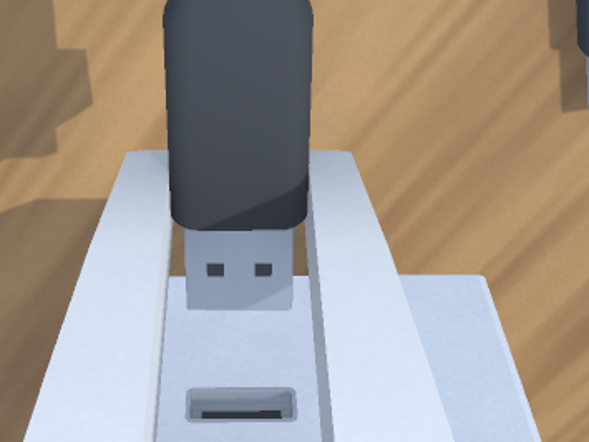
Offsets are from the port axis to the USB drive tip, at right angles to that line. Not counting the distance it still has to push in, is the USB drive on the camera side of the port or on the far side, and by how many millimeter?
On the far side, 1.7 mm.
